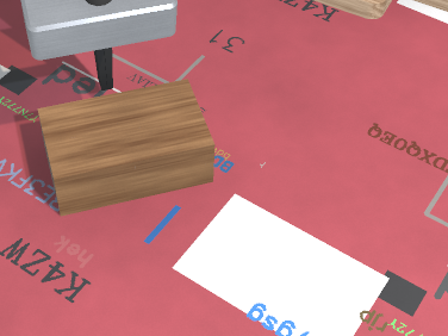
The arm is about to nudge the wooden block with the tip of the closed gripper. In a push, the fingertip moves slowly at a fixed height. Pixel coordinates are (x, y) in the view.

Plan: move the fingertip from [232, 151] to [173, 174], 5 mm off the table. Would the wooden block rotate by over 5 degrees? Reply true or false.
true
